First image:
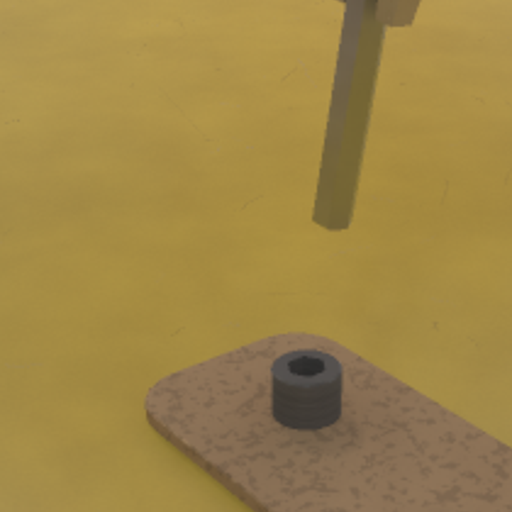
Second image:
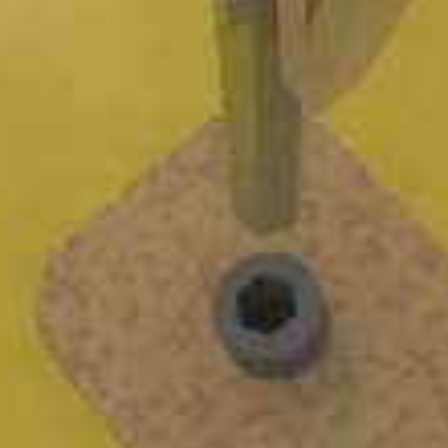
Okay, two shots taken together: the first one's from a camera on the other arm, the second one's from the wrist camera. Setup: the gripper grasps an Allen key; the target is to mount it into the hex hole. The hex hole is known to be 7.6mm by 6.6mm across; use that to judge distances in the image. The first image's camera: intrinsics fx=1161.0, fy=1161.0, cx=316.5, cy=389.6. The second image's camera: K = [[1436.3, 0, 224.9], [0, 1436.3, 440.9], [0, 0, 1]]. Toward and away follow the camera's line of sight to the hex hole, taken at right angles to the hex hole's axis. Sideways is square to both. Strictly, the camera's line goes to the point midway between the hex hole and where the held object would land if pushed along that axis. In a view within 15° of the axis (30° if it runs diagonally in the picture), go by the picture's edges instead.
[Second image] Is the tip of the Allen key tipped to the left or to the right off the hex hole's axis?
left
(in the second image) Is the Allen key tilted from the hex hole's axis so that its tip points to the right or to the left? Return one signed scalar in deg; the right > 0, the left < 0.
-7
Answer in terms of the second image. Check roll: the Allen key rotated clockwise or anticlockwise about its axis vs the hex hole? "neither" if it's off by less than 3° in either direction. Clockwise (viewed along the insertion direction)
clockwise
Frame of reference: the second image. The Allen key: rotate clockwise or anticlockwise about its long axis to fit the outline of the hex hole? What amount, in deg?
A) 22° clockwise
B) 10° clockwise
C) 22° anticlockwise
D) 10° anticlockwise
C
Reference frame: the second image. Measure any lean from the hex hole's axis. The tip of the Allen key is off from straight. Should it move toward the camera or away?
toward
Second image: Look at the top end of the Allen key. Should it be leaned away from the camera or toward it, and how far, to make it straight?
Away from the camera, 5 degrees
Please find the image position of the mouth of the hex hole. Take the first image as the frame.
(306, 366)
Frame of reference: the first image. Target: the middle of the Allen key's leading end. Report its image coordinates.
(331, 222)
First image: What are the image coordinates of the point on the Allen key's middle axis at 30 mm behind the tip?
(361, 47)
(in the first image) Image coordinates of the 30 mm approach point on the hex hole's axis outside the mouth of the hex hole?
(306, 212)
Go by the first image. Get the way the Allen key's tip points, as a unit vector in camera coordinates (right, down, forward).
[-0.14, 0.82, 0.56]
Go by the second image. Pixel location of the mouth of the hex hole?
(266, 304)
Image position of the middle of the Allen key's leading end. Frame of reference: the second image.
(268, 203)
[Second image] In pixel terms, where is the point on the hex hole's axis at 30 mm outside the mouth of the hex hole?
(219, 204)
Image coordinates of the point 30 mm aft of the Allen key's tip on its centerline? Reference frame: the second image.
(266, 61)
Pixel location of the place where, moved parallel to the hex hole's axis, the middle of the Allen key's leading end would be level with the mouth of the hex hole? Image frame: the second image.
(303, 297)
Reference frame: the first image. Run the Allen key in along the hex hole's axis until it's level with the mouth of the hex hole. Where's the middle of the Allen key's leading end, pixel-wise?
(330, 364)
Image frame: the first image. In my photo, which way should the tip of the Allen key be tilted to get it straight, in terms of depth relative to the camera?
Toward the camera
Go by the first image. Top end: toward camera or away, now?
toward
